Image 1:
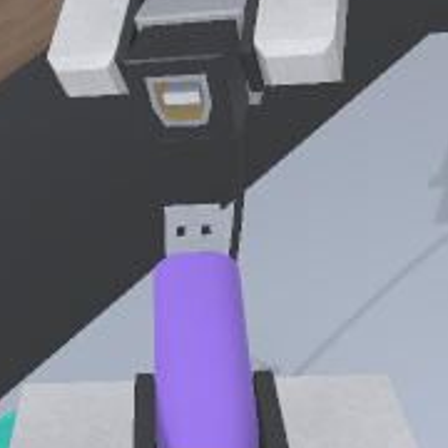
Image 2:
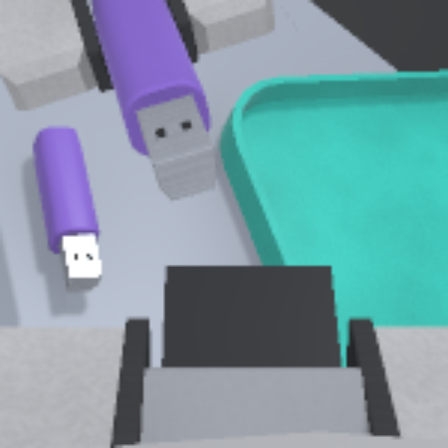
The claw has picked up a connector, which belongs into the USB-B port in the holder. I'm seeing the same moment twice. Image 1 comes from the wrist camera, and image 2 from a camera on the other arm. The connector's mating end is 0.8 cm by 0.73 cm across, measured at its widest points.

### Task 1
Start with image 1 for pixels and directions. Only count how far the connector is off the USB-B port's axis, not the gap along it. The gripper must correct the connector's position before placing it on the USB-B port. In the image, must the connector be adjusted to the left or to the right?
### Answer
To the left

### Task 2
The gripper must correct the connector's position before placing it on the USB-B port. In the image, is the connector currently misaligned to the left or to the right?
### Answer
To the right

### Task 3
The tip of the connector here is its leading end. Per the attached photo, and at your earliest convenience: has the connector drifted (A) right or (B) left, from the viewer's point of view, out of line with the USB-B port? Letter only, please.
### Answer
A

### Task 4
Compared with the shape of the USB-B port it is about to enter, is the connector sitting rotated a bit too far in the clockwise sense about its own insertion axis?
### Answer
Yes

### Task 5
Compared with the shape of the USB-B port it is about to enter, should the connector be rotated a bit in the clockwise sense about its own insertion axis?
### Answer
No

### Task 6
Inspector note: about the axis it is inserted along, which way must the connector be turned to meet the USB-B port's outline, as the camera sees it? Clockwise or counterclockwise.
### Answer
counterclockwise

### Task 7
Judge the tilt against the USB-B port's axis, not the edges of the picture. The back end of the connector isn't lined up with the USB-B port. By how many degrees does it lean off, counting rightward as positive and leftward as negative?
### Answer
+15°

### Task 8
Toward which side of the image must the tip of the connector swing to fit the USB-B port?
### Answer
Right

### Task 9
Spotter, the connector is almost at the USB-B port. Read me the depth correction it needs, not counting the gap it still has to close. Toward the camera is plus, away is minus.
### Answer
+2 mm

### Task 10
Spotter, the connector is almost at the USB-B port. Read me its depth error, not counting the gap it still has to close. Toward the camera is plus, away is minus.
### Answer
-2 mm

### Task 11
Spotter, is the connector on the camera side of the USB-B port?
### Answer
No
